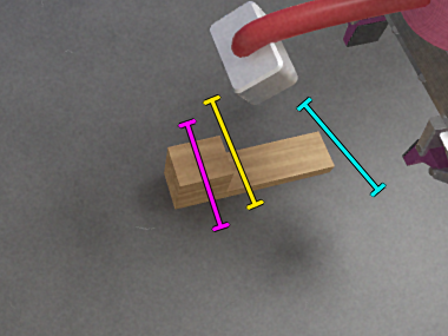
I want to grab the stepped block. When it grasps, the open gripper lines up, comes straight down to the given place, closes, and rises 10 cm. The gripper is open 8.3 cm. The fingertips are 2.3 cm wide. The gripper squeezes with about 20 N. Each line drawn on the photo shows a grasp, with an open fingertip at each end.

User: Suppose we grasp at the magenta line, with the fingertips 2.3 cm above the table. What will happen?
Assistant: It's held firmly, and lifts cleanly.
